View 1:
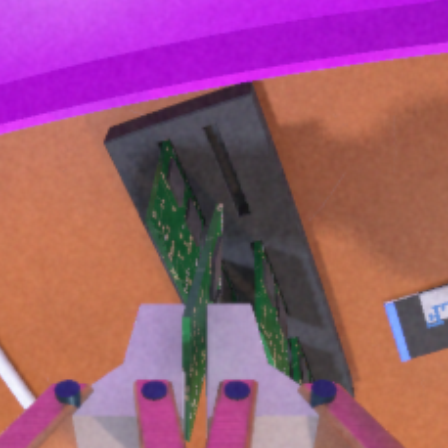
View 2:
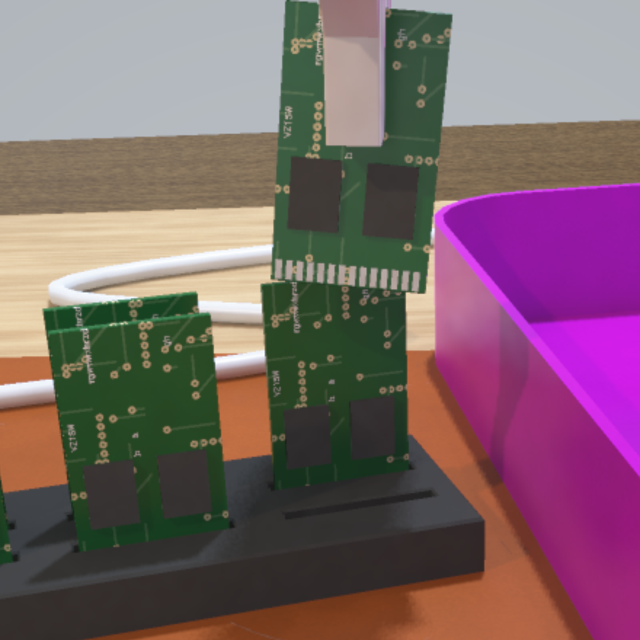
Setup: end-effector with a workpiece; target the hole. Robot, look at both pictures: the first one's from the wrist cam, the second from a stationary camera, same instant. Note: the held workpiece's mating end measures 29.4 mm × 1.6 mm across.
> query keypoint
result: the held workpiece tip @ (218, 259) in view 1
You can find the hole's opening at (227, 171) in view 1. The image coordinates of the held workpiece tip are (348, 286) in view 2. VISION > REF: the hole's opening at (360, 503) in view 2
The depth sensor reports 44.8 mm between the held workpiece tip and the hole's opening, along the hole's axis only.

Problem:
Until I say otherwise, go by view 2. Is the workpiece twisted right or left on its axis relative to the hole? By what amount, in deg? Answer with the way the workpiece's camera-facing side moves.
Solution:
left, 21.0°

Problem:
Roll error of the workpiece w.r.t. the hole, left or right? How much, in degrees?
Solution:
left, 21.0°

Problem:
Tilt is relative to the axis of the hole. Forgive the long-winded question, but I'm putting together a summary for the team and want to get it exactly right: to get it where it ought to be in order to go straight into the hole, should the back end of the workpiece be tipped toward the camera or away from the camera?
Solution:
Toward

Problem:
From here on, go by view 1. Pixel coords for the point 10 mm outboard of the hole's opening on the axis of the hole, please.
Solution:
(227, 187)

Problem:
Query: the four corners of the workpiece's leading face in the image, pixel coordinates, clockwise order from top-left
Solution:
(216, 203), (223, 204), (219, 310), (213, 309)

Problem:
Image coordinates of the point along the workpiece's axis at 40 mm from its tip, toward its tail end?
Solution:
(193, 355)

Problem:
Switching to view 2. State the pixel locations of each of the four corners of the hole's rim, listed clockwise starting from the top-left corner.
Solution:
(283, 511), (430, 488), (436, 495), (287, 518)

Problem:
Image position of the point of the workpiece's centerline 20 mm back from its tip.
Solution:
(356, 178)

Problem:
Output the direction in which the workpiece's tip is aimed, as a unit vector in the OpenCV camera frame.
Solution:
[-0.07, 0.93, 0.37]

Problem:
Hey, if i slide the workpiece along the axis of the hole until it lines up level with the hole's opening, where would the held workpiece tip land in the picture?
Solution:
(356, 499)

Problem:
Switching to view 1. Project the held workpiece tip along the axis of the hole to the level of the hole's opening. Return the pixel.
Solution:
(222, 174)

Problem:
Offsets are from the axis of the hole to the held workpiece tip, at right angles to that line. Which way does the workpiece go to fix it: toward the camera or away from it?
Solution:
Toward the camera, 1 mm.

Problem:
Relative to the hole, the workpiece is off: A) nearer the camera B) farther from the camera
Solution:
B
